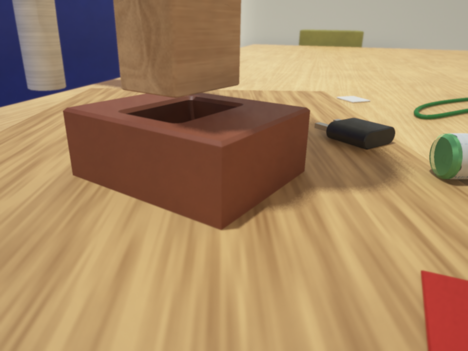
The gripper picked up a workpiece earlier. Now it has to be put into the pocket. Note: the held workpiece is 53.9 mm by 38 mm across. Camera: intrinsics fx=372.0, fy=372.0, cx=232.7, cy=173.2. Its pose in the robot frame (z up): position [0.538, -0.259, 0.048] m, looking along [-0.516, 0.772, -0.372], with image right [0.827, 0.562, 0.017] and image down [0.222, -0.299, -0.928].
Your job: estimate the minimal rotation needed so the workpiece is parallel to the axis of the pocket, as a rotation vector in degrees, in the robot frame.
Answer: [0, 0, 0]

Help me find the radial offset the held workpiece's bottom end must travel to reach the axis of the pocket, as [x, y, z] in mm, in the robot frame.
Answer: [0.0, 0.0, 0.0]

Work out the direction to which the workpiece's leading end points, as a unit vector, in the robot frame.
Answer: [0.00, 0.00, -1.00]

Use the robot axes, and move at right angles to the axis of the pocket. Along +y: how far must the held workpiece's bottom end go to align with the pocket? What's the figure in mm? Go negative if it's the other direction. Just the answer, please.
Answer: 0

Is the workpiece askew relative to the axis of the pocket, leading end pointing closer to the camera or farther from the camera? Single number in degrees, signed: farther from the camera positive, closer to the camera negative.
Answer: 0

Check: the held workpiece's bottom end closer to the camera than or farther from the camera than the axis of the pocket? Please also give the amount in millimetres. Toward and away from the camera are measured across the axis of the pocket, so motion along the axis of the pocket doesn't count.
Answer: Can't tell exactly from this view: probably between 4 mm closer and 7 mm farther. A closer look or another angle would help.

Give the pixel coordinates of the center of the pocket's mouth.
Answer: [184, 107]

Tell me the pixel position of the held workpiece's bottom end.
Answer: [183, 87]

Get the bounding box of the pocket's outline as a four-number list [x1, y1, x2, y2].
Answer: [119, 96, 242, 123]

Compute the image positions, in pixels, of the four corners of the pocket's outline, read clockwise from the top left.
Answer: [119, 111], [189, 96], [242, 104], [176, 123]

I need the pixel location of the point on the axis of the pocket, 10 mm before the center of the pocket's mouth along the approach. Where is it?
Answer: [183, 88]

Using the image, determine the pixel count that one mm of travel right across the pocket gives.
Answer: 1.9

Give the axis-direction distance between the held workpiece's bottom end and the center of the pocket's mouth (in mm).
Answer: 11

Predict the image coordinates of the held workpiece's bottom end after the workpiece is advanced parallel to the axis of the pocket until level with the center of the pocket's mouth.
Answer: [184, 107]
